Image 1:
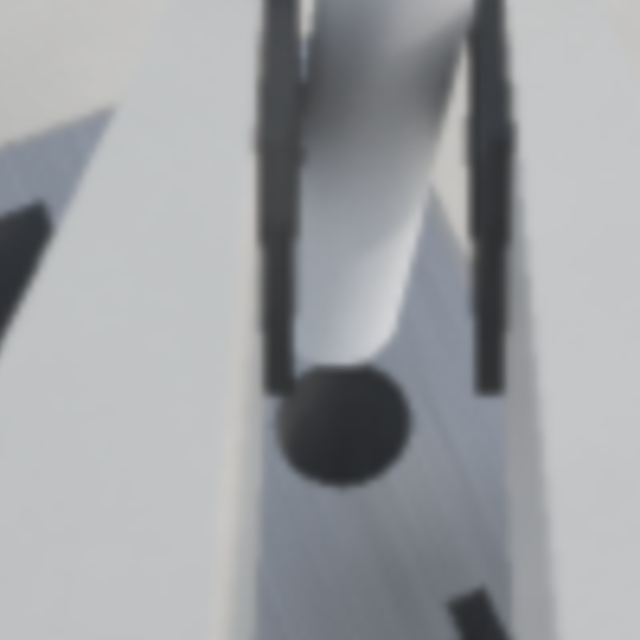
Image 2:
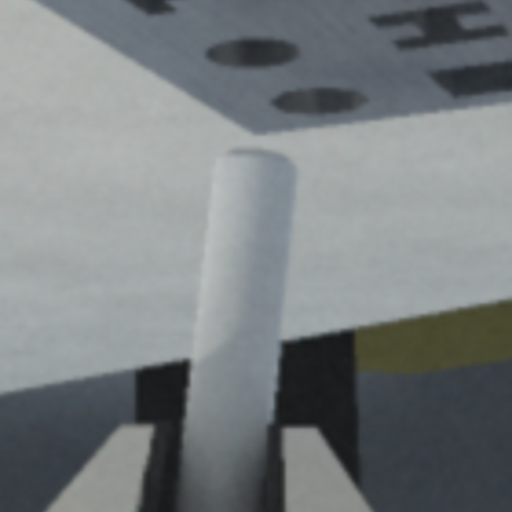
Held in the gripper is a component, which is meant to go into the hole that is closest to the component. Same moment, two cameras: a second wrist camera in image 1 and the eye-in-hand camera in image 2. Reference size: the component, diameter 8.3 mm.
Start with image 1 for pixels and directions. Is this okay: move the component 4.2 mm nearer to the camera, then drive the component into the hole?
Not yet. Swing the component's tail end 7 degrees to the left, pivoting on its tip. Then make that move, and guide it straight in.
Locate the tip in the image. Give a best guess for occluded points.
[332, 314]
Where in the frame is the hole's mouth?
[342, 423]
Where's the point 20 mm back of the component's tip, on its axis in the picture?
[358, 182]
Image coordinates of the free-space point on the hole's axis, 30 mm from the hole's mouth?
[315, 241]
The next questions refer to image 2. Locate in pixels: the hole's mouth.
[253, 53]
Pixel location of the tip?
[258, 156]
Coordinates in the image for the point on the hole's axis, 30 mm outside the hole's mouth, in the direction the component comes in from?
[261, 359]
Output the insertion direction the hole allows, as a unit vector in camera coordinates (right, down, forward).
[-0.03, -0.98, 0.21]
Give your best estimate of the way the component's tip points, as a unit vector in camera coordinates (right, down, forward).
[0.11, -0.97, 0.20]
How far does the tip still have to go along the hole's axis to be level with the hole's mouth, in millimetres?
9.3 mm
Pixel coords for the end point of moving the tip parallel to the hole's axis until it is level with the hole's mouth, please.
[255, 66]
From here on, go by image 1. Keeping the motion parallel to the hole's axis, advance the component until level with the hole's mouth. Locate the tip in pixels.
[340, 366]
